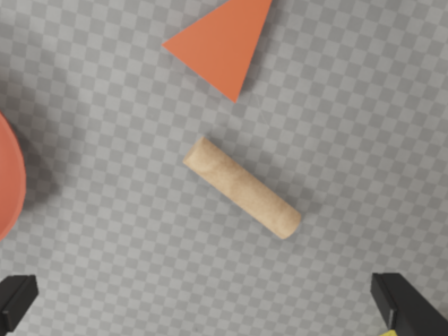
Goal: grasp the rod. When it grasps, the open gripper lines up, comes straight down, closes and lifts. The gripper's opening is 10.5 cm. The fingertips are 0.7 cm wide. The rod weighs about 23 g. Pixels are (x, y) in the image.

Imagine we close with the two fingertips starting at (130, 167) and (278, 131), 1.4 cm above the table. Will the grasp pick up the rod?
No.
